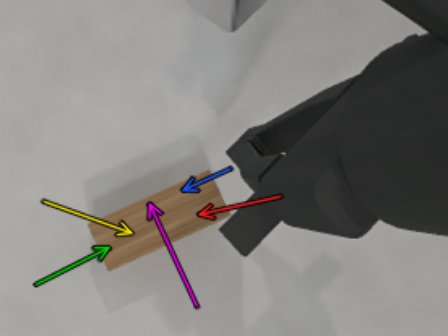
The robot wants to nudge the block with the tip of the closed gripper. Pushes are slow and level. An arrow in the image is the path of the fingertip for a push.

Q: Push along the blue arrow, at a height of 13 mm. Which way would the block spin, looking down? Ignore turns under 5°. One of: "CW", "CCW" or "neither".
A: CCW
